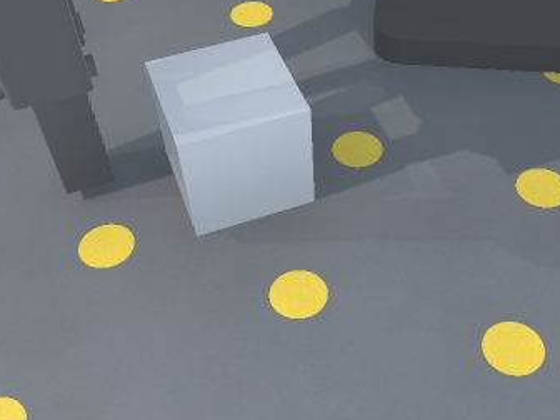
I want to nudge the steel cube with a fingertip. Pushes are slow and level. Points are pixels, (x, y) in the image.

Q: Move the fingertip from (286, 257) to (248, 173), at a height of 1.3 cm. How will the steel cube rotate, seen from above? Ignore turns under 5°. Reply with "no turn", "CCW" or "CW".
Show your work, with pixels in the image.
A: In the image, it goes mostly up.
The center of mass is at (232, 133). Projected to the push's height, it's at (233, 139).
The push's line passes through the center of mass.
Pushing up, through the center of mass, slides it with almost no turn.
Answer: no turn
